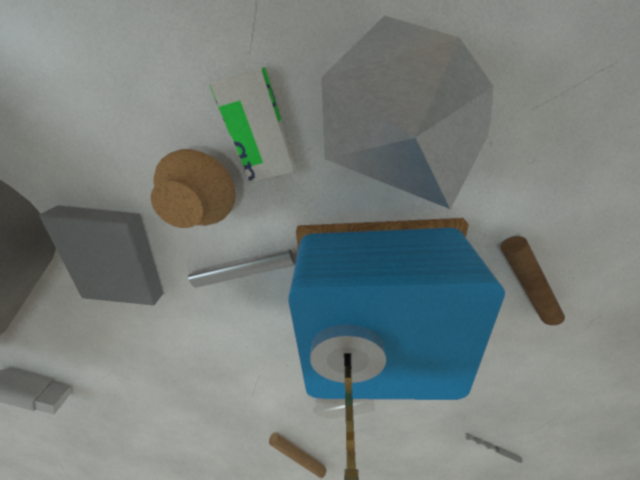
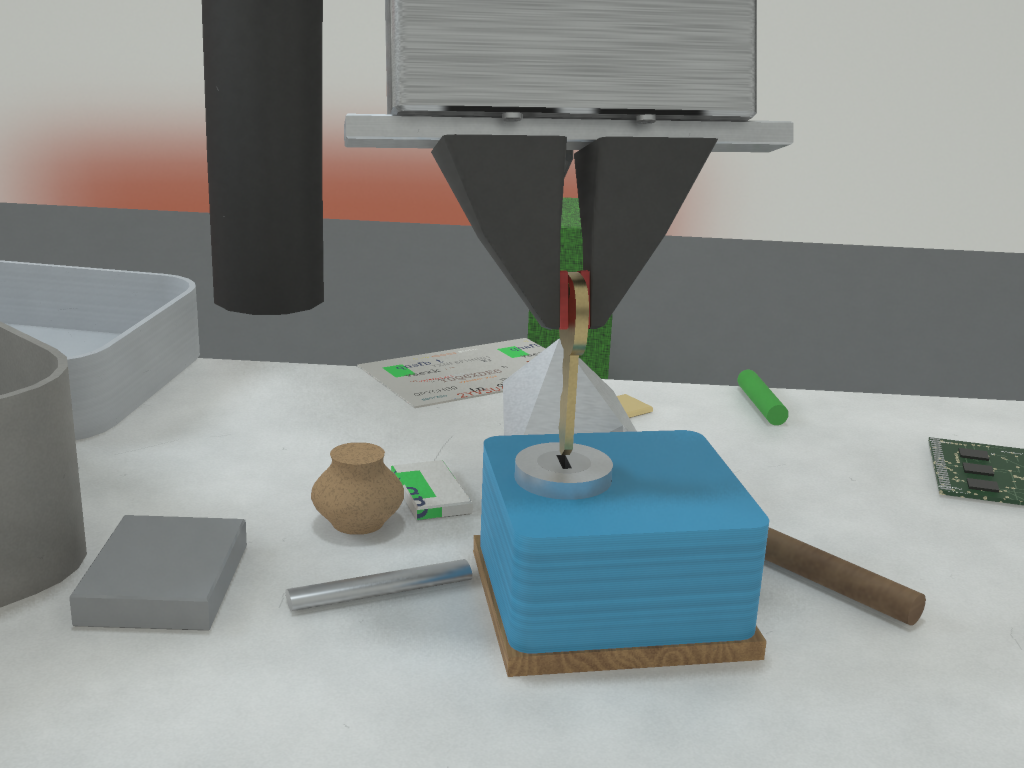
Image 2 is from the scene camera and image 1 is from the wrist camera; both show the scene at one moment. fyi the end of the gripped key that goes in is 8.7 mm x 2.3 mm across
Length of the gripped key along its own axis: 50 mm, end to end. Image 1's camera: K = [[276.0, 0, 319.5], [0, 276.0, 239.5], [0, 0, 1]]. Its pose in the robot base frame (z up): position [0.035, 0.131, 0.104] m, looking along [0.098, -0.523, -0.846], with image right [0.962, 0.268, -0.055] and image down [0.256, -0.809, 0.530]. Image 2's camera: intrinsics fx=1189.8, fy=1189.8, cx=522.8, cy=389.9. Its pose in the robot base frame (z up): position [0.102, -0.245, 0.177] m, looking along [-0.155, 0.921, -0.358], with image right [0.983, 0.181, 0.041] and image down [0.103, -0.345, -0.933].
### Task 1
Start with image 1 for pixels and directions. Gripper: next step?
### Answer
It's lined up and straight, so slide it straight in.
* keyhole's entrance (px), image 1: (347, 361)
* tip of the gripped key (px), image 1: (347, 368)
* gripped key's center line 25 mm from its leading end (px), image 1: (350, 454)
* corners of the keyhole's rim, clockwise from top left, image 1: (343, 353), (351, 352), (351, 368), (344, 368)
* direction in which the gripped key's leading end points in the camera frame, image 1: [0.05, -0.53, 0.85]
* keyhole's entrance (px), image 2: (564, 461)
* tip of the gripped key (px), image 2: (564, 453)
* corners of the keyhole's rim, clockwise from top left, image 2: (555, 455), (565, 454), (572, 468), (562, 469)
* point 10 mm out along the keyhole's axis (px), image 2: (566, 427)
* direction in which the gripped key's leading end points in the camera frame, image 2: [-0.04, 0.93, 0.36]
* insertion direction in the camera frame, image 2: [-0.04, 0.93, 0.36]
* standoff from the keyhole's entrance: 2.7 mm
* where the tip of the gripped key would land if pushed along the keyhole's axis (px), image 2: (564, 462)
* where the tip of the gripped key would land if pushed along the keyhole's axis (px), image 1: (347, 361)
